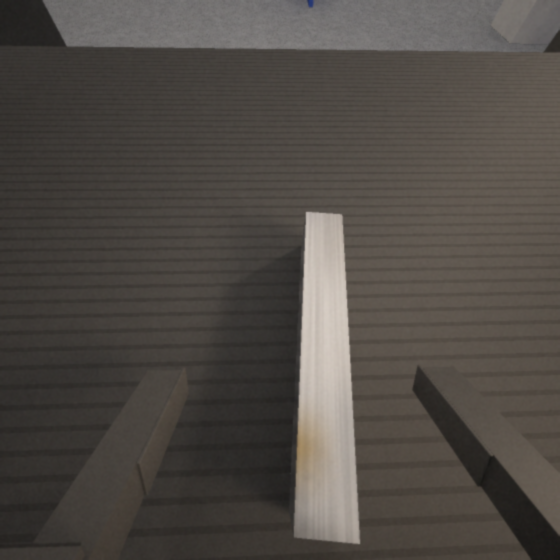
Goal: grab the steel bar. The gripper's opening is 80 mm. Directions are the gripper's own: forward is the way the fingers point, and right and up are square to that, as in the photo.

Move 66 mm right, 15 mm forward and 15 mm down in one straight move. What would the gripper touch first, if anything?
The steel bar

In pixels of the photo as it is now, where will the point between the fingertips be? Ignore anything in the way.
(450, 381)

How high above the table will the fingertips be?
6 mm
